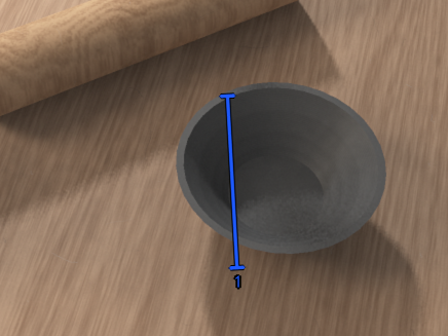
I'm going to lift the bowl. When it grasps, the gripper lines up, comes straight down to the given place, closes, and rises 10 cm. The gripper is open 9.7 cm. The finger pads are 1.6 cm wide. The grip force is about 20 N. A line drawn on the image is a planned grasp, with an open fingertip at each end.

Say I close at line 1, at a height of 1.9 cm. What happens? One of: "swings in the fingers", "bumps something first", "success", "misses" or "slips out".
success
